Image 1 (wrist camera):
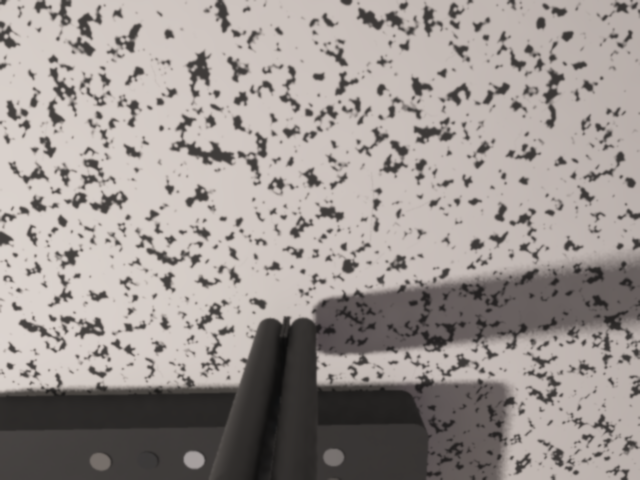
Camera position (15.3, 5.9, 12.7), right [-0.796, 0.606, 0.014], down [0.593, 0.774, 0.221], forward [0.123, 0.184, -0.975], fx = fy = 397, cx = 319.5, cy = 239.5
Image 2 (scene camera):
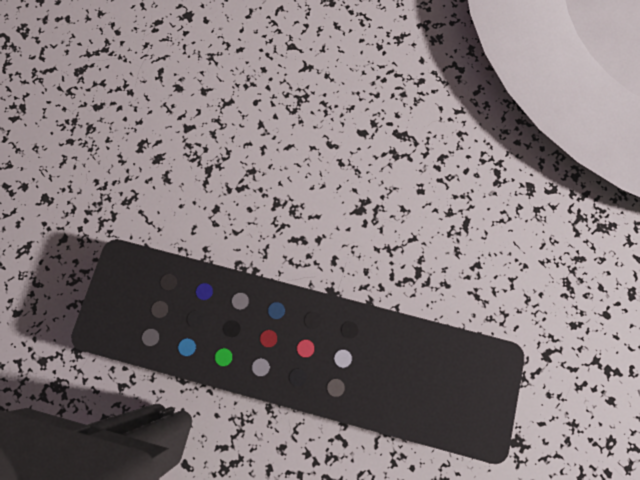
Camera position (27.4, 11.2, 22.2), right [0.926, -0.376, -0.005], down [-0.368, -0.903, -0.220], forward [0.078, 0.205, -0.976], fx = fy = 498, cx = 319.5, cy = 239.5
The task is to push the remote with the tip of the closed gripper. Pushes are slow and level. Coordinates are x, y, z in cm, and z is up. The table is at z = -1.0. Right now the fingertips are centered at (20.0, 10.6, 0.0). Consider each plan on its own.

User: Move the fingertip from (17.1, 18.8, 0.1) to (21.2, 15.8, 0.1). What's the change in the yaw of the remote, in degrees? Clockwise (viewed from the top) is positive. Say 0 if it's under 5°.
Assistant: 0

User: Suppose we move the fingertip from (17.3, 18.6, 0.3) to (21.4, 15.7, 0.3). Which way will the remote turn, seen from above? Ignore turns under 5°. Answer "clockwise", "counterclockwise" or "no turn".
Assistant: no turn

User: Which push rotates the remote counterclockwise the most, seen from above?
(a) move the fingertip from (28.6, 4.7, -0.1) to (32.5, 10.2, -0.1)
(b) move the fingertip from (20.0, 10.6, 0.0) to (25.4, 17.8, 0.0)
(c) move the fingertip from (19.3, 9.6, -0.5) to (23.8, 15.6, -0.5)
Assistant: (a)

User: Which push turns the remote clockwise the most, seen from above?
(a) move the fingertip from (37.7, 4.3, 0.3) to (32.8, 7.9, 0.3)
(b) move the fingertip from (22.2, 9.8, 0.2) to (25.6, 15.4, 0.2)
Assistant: (b)

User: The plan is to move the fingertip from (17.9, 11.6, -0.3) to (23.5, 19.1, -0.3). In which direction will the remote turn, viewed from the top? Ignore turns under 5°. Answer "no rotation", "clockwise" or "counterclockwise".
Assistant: clockwise

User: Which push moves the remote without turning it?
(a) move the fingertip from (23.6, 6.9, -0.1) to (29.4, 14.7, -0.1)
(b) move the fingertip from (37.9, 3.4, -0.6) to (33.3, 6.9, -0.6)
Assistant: (b)

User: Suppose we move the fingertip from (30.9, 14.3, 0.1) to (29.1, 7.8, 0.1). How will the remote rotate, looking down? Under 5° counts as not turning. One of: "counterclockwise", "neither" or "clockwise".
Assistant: clockwise

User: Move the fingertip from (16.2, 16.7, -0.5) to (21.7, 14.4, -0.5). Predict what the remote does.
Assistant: It slides along with almost no turn.

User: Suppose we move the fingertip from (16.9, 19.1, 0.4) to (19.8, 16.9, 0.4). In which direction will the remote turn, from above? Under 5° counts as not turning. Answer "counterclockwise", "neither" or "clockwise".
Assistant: neither
